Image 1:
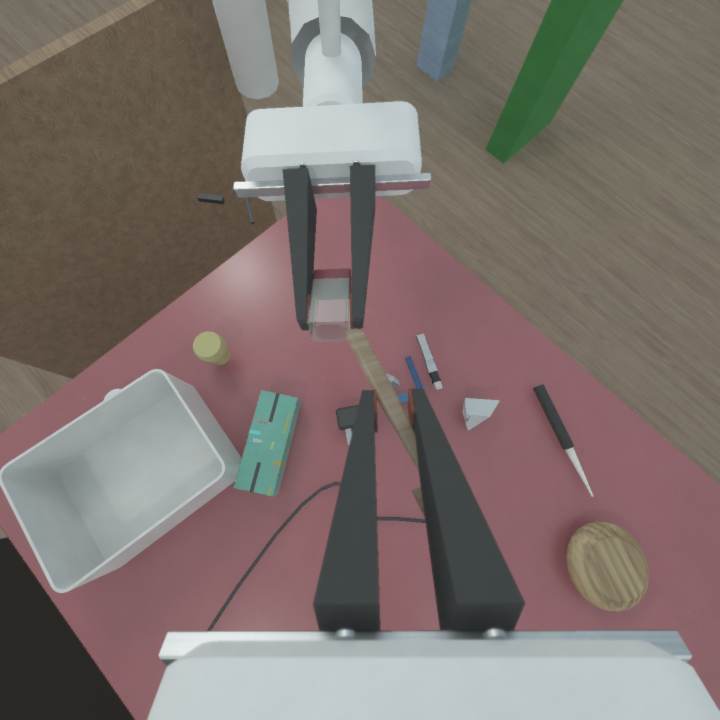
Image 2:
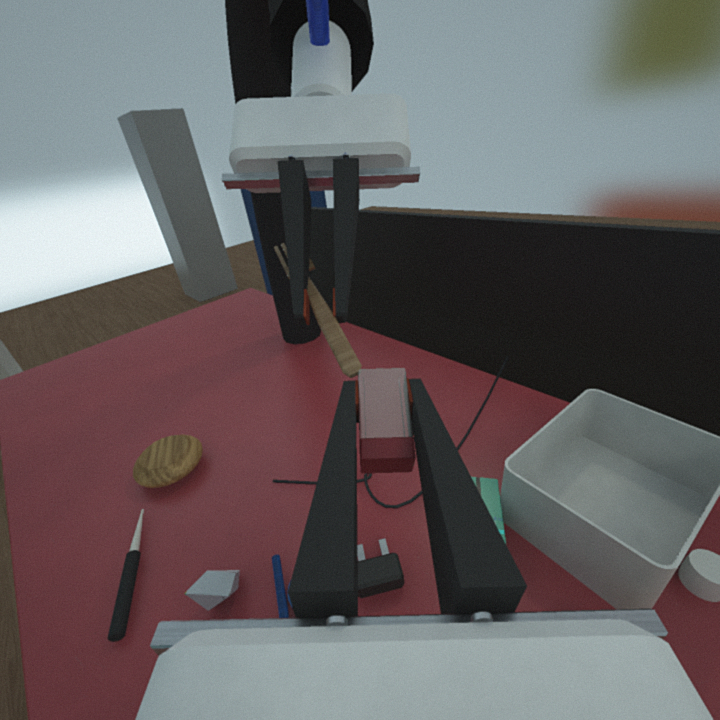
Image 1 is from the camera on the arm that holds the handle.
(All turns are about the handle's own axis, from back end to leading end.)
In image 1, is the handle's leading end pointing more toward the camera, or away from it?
away
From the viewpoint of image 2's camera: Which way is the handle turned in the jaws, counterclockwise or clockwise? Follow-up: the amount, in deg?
counterclockwise, 9°
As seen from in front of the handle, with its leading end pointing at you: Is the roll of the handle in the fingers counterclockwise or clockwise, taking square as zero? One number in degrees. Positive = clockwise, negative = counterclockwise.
-9
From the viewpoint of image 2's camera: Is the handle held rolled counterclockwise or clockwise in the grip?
counterclockwise
